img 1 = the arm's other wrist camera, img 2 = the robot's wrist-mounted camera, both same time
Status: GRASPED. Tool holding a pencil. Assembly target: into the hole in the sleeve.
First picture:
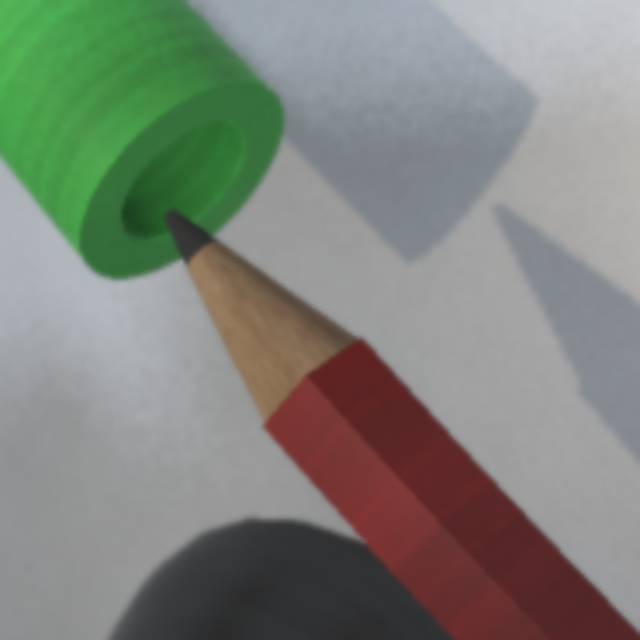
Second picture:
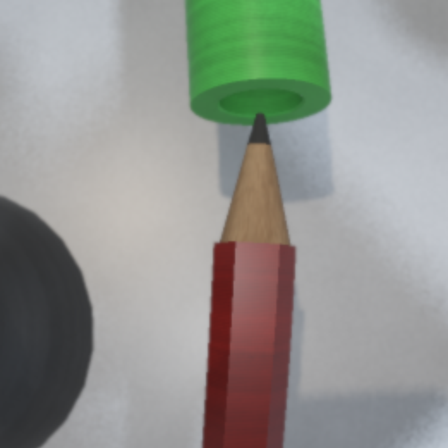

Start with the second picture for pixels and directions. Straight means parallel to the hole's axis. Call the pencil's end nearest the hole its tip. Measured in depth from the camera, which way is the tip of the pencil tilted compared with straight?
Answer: Toward the camera

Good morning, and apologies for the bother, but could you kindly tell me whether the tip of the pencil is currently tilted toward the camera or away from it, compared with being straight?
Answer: Toward

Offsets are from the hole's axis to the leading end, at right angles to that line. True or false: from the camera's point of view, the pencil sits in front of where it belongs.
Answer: True

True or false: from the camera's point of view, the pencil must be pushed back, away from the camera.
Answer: True

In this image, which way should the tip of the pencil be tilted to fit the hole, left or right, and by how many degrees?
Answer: Left, 6 degrees

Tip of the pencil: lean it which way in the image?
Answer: Left

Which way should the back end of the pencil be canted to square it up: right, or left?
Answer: It should be canted right.
